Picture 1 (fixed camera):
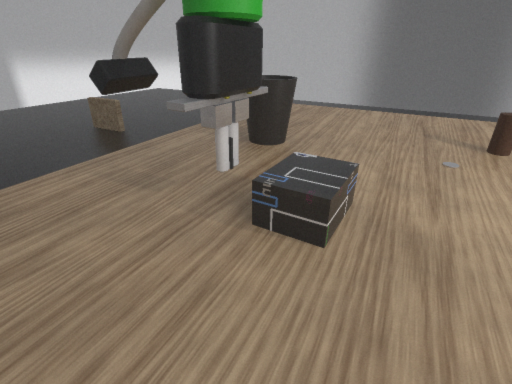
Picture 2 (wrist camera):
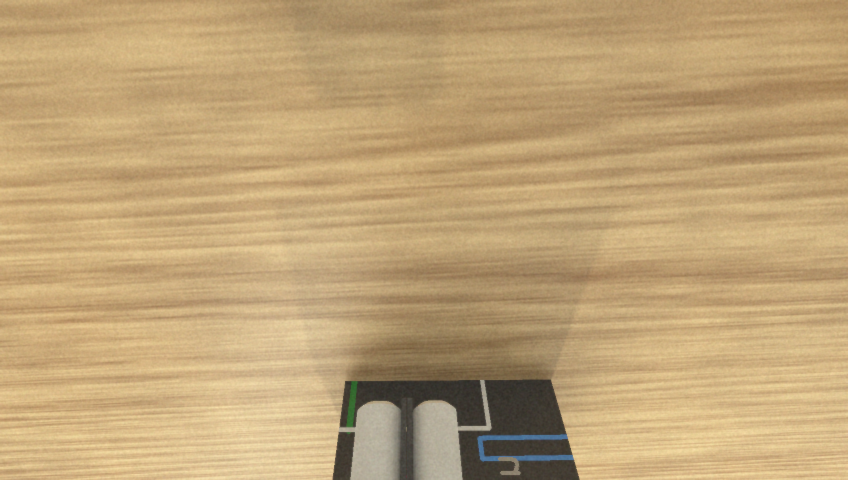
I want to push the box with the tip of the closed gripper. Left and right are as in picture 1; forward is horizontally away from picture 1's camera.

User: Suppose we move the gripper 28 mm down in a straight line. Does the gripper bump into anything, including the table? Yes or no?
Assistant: No
